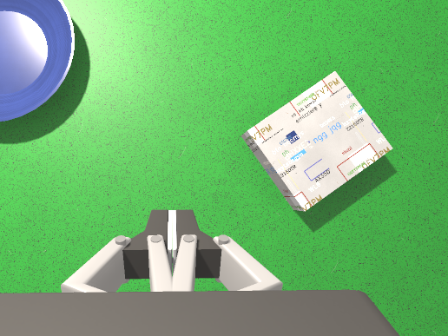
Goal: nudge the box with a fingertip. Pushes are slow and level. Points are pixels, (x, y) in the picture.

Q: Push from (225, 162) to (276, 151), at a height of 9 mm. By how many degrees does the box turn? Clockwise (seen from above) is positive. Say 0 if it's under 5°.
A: 0
